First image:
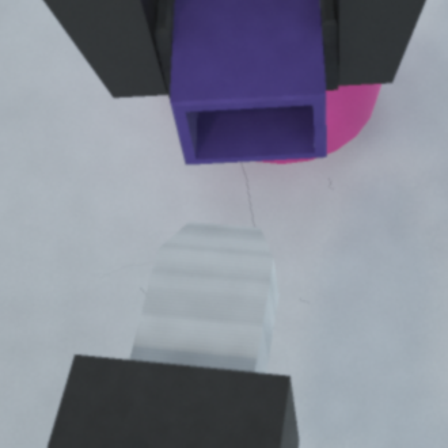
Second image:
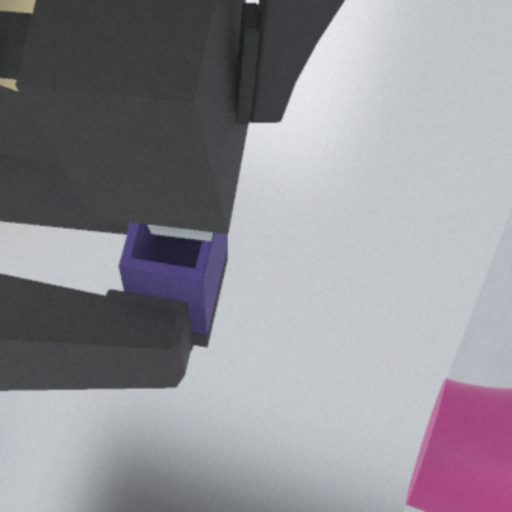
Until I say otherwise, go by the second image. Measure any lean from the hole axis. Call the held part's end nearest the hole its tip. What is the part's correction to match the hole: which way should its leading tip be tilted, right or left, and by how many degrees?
Left, 6 degrees
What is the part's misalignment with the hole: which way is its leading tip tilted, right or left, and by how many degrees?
Right, 6 degrees
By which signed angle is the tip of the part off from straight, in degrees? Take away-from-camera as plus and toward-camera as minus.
+8°
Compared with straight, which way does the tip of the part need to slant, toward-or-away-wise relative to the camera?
Toward the camera
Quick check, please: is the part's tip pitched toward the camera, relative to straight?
No
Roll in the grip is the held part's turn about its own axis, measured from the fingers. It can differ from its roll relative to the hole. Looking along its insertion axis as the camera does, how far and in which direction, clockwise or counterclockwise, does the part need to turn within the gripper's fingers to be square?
It needs to turn 11° counterclockwise in the fingers.
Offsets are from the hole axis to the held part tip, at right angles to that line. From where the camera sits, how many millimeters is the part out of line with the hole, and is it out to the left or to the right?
3.5 mm, to the right
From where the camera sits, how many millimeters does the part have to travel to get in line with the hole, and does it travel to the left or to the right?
3.5 mm, to the left
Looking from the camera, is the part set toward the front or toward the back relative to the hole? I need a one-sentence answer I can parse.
It is set toward the front.
